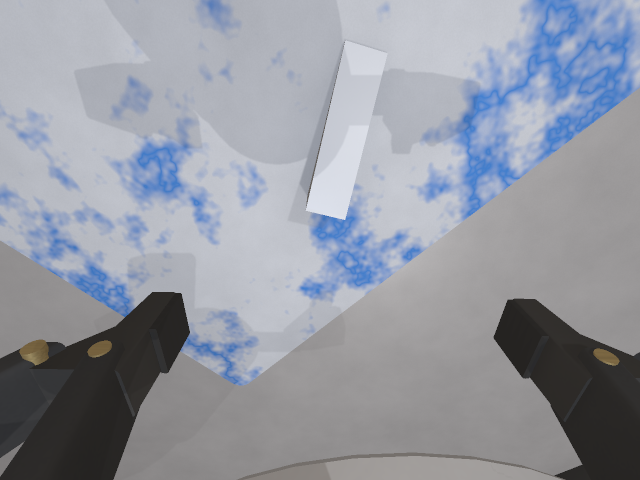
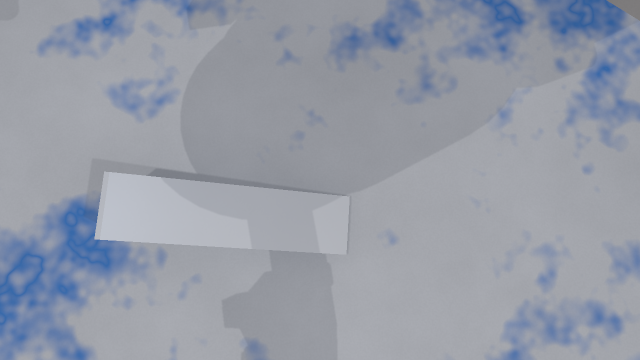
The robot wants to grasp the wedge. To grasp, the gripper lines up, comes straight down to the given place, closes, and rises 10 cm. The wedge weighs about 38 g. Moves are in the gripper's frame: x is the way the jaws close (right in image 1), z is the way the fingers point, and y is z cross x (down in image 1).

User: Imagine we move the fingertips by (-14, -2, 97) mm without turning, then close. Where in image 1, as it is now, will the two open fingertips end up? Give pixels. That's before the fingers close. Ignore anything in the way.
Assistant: (226, 207) and (392, 211)

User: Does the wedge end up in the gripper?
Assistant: No.
